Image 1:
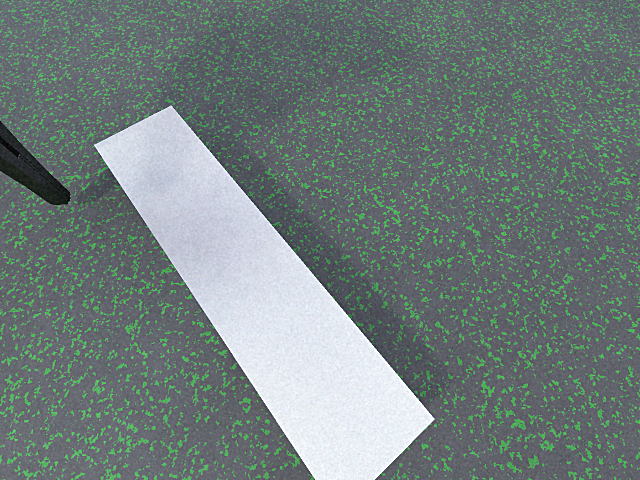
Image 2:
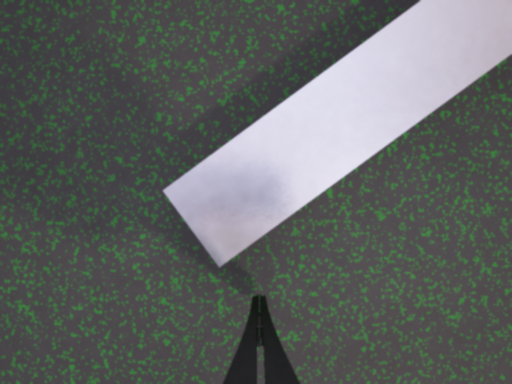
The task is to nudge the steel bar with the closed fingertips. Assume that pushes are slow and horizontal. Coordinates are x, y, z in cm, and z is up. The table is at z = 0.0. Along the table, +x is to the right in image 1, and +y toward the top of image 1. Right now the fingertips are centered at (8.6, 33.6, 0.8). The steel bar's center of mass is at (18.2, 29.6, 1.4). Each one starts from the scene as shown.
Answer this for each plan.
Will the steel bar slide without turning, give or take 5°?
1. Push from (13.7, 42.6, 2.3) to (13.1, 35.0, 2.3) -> No
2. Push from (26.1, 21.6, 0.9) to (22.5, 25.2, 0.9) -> Yes
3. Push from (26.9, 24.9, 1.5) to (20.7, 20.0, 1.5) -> No
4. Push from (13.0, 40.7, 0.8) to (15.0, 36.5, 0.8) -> Yes
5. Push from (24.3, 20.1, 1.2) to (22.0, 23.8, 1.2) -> Yes
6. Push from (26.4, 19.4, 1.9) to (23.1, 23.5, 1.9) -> Yes
